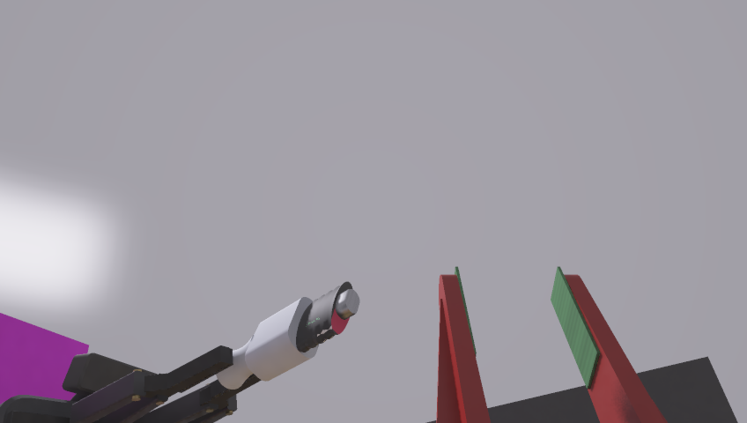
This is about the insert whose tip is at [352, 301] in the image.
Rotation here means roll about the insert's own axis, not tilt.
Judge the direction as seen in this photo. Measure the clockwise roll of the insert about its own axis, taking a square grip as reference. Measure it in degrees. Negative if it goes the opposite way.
30.5

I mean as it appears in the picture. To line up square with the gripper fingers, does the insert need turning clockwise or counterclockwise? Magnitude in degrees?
Counterclockwise, 30.5°

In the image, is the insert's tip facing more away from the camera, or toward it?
Toward
